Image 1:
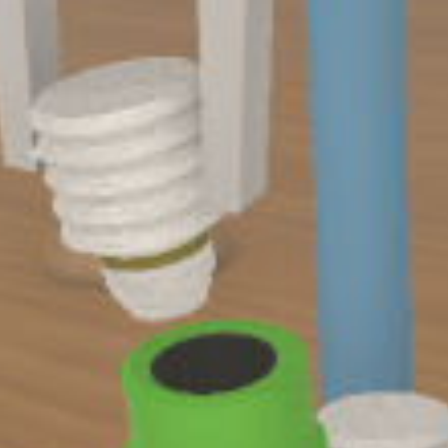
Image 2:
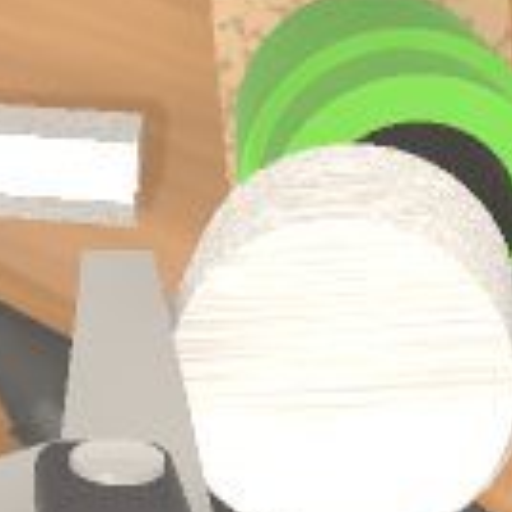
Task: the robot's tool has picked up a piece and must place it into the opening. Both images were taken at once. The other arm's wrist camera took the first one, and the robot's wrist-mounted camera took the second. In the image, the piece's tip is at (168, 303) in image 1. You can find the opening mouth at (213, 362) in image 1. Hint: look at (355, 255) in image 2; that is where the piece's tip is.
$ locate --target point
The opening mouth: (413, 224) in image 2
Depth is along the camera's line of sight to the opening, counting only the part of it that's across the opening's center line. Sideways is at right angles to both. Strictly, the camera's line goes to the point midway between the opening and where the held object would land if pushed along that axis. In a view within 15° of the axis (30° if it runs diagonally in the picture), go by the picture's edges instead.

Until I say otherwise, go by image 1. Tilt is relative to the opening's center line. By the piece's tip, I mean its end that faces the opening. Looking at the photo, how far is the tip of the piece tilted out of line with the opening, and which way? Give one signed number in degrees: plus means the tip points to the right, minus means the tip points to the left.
6°

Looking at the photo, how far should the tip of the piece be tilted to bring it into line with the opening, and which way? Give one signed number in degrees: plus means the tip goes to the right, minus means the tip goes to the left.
-6°

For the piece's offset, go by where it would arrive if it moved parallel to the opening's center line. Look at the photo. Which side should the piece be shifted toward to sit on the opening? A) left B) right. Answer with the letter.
B

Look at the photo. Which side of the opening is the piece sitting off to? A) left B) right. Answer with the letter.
A

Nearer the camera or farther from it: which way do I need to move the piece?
Nearer the camera.

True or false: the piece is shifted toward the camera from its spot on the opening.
False

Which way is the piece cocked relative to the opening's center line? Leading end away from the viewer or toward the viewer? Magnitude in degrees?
3° toward

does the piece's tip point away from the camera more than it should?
no

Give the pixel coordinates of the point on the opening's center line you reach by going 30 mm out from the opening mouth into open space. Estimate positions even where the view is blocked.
(190, 179)

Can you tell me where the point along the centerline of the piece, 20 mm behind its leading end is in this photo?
(138, 179)

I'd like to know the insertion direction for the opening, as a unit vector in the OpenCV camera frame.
[0.08, 0.86, 0.50]

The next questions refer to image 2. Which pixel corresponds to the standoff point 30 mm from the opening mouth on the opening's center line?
(458, 324)

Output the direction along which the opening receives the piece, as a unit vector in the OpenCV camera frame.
[0.12, -0.30, 0.95]

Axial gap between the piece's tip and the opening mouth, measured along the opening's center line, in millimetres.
9 mm

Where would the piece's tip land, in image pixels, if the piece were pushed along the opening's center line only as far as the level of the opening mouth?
(347, 228)

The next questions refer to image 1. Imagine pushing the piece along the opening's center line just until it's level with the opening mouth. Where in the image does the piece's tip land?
(176, 359)
